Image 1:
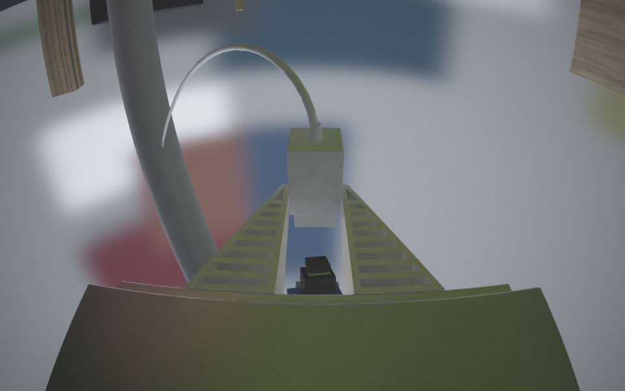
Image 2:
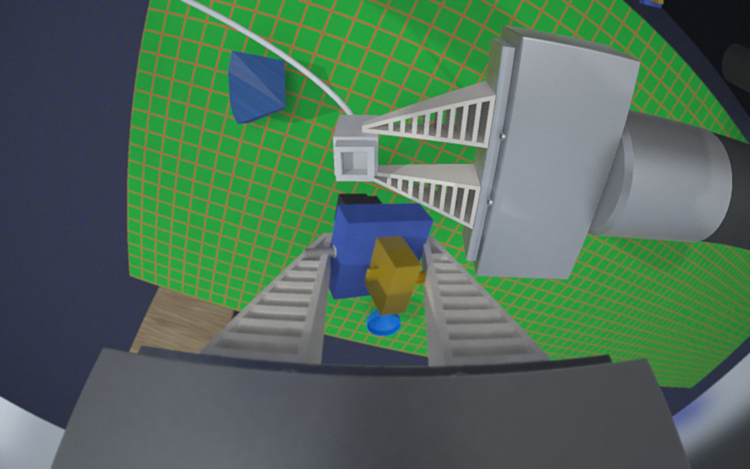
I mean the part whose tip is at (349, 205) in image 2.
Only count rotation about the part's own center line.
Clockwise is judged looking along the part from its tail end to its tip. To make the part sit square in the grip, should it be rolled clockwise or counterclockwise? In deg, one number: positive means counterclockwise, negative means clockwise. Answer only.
12

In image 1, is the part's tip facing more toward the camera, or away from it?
Toward
